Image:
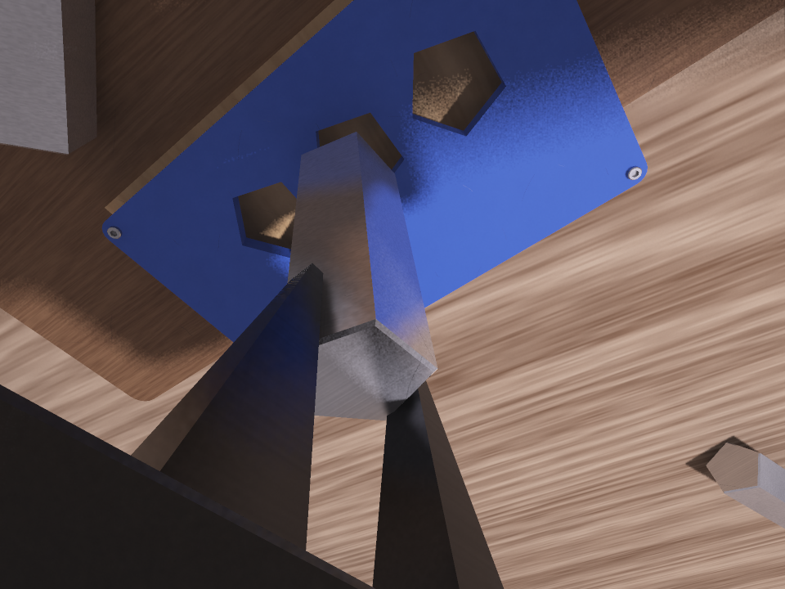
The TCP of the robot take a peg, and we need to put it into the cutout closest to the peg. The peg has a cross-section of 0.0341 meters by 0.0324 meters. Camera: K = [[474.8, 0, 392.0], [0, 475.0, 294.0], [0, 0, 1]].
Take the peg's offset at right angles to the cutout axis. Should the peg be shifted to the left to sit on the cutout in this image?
No

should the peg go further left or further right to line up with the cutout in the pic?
further right

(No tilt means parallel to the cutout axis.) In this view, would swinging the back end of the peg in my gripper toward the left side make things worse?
No

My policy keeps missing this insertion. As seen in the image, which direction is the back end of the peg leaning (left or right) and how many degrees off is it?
Right, 6 degrees

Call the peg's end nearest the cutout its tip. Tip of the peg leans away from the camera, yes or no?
No

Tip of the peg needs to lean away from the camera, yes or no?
Yes

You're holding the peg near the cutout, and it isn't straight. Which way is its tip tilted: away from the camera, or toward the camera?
toward

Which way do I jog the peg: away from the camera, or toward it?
toward

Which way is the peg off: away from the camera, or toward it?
away

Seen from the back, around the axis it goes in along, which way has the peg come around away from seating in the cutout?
Counterclockwise

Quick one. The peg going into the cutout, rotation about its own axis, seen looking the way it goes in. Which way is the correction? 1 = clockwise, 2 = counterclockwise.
1

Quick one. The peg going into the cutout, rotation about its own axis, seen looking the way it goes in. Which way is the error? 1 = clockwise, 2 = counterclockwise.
2
